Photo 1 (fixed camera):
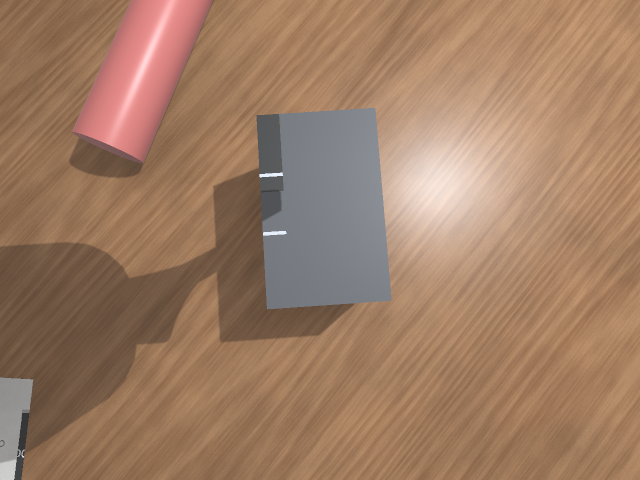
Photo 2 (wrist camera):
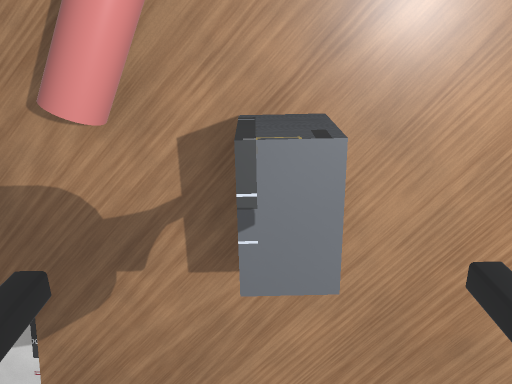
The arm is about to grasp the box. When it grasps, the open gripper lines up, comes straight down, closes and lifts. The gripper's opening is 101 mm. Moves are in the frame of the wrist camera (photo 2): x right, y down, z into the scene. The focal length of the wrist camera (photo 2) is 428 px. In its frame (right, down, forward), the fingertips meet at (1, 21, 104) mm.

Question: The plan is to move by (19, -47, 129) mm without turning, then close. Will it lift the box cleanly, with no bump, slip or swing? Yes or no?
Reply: Yes

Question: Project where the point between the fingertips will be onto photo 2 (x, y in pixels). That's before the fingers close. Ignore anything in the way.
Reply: (291, 143)

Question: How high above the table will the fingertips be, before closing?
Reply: 33 mm
